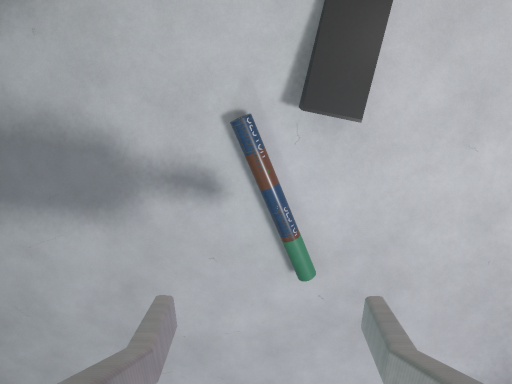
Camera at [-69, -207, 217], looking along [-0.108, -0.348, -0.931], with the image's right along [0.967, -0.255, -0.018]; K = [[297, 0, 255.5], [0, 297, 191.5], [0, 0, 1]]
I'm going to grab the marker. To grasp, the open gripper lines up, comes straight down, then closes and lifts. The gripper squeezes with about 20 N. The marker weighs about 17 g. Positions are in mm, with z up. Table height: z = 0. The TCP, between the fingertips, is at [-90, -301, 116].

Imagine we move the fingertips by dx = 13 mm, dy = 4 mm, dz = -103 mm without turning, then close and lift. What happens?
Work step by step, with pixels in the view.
Open fingertips: [226, 202] and [334, 202]
Their height above the table: 13 mm
Way in: clear.
The fingers overlap it by 3 mm from their tips.
They meet a corner or a slope.
That's too steep for friction to hold.
Answer: It slips out of the fingers as they lift.

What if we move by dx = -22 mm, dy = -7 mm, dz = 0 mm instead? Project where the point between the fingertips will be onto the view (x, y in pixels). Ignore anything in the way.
[225, 333]

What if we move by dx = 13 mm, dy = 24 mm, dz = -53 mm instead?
[278, 206]

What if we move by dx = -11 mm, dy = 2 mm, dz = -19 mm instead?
[245, 284]

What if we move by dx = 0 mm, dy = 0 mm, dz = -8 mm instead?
[268, 299]

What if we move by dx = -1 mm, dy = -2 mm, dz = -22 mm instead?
[266, 285]

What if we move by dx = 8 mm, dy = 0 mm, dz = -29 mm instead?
[282, 268]
